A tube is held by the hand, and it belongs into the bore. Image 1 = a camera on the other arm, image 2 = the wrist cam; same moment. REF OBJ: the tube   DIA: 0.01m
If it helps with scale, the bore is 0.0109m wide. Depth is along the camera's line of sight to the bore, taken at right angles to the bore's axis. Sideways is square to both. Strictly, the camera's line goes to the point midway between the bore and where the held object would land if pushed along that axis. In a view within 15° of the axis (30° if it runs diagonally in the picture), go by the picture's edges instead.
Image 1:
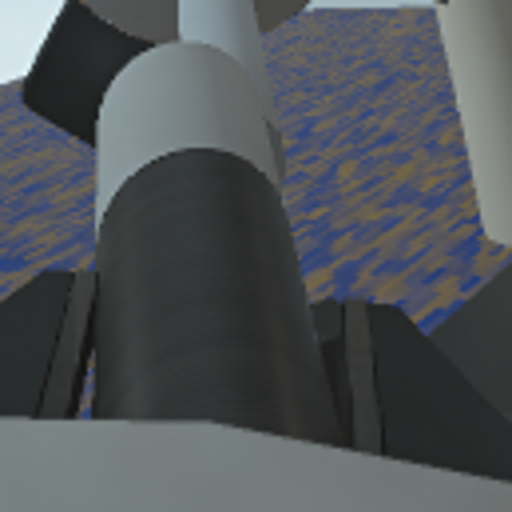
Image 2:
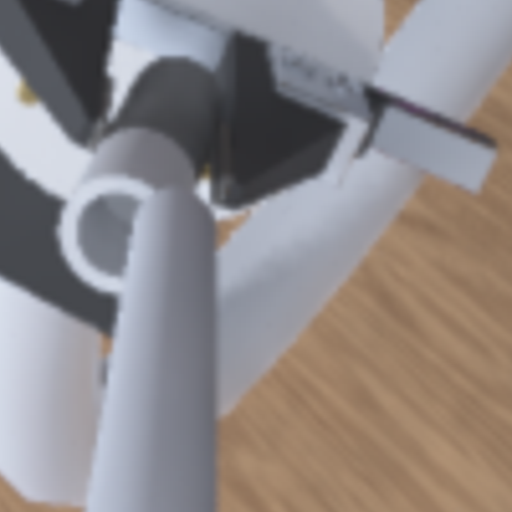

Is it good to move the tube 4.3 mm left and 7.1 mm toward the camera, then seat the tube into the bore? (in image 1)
Not yet. Tilt the tube's back end 2 deg left and 9 deg toward the camera, pivoting on its tip. Then make that move, and guide it straight in.
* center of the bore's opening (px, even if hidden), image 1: (180, 124)
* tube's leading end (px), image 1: (233, 165)
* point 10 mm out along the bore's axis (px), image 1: (174, 65)
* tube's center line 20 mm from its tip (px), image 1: (224, 82)
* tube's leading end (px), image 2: (175, 229)
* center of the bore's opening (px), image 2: (118, 235)
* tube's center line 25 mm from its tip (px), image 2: (168, 314)
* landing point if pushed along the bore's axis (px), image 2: (180, 215)
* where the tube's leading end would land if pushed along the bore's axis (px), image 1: (238, 192)
